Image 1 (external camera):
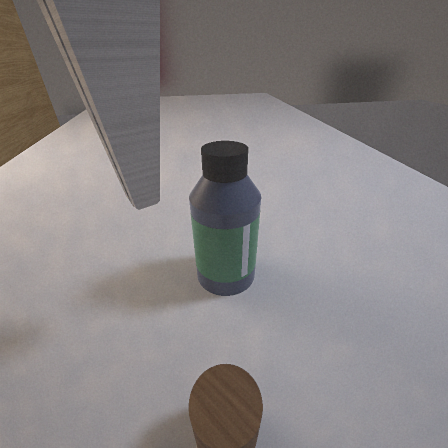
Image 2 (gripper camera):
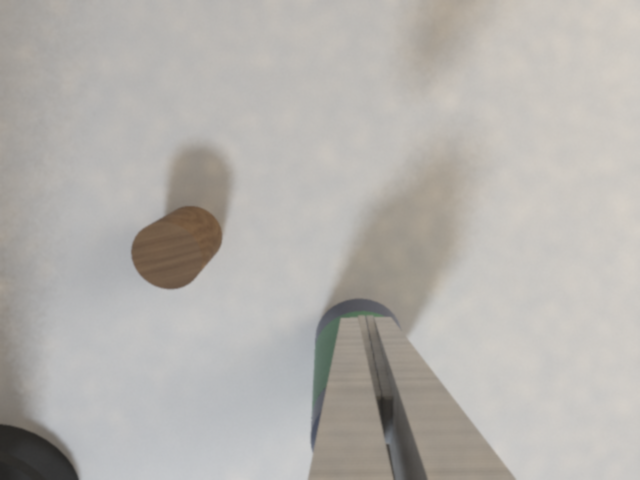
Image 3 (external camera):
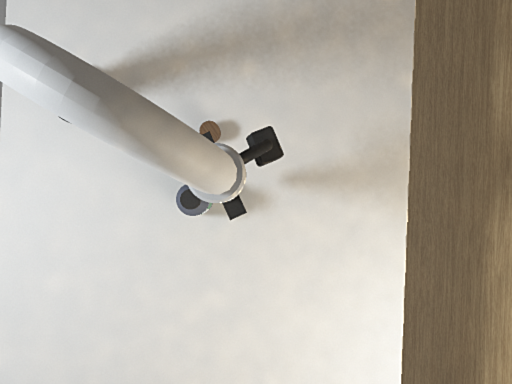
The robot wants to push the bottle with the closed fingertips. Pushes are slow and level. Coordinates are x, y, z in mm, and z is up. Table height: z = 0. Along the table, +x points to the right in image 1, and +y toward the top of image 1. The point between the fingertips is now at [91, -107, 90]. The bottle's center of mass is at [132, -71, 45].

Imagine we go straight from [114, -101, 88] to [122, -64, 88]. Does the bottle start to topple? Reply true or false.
true

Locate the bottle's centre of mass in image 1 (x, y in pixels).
[225, 229]
